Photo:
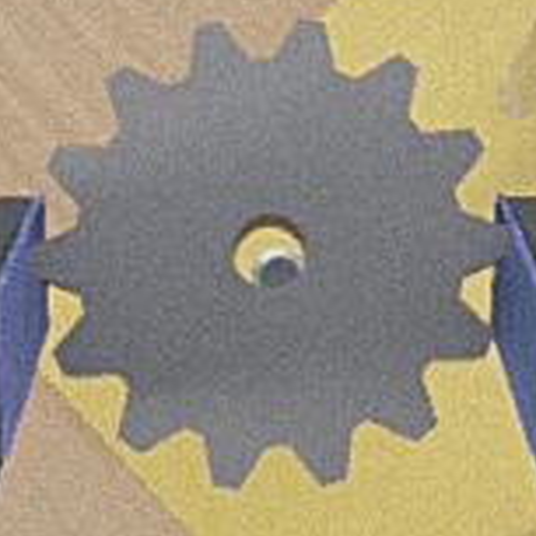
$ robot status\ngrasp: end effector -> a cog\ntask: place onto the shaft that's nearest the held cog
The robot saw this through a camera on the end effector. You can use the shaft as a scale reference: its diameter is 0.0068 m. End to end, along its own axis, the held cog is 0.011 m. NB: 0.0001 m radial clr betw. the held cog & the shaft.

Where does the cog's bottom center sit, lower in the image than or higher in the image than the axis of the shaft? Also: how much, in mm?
0 mm
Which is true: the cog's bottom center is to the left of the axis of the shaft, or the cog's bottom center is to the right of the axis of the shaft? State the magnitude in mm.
1 mm left
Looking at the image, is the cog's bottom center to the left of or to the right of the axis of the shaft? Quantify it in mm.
1 mm left
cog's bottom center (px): (269, 262)
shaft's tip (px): (279, 276)
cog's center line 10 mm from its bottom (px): (269, 251)
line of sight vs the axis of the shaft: 6°
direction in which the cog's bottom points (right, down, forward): [0.00, 0.10, 1.00]
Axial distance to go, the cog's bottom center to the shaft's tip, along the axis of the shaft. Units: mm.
Can't tell exactly from nearly end-on: probably 11 to 31 mm. A look from the side would help.
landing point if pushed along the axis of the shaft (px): (271, 279)
